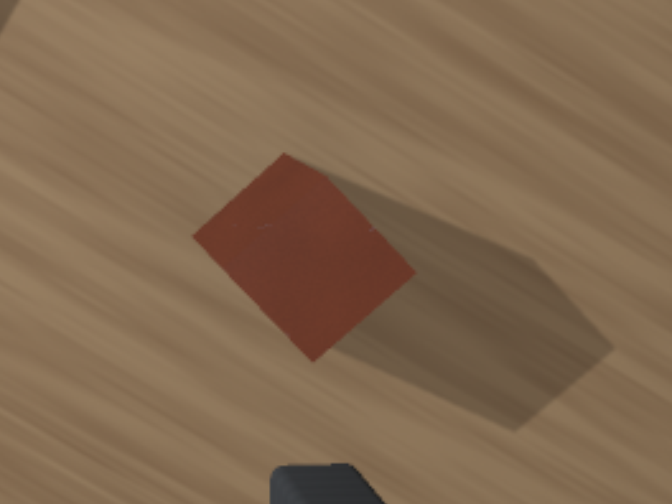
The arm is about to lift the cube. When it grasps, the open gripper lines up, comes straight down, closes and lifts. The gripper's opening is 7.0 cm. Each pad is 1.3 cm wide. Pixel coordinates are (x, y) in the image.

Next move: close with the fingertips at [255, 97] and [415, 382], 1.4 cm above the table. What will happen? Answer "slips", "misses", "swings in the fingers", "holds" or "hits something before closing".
holds
